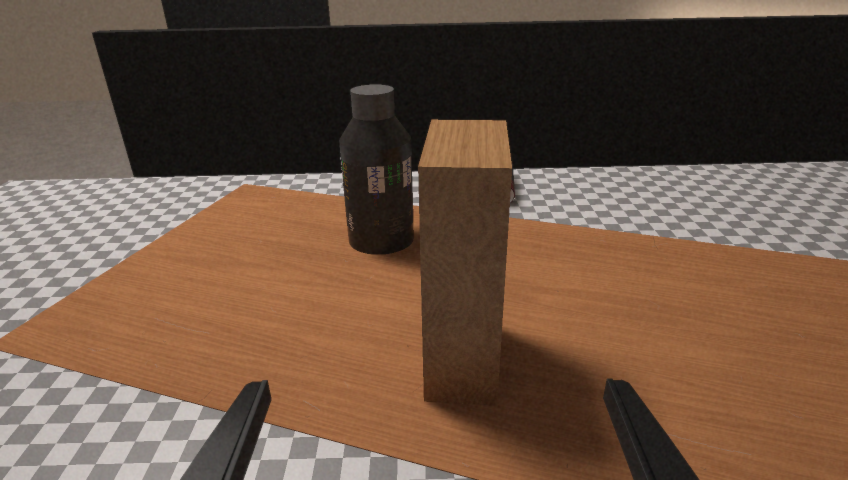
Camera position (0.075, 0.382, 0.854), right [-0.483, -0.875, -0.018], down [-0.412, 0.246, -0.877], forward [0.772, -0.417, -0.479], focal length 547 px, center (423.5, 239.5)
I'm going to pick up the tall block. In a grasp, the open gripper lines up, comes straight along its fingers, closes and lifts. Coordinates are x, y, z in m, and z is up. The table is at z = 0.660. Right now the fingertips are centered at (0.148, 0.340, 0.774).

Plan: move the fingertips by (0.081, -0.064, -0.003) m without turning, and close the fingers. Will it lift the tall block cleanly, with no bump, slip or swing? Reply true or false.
false

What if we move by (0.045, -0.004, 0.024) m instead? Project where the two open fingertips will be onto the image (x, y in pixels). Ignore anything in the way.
(225, 201) and (497, 198)

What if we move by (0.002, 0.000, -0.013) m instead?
(276, 428) and (588, 428)
